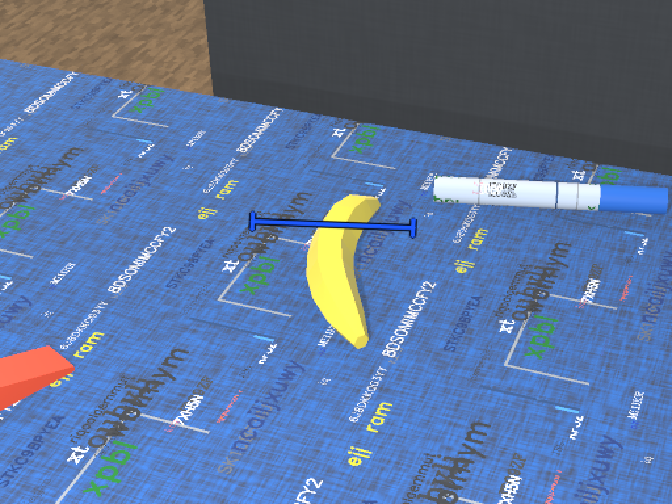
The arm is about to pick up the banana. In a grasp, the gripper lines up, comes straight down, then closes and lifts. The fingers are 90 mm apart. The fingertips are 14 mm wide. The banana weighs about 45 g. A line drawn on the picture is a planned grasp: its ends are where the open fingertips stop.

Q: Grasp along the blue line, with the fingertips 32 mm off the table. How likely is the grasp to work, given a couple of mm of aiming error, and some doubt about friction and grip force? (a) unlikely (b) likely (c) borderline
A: a
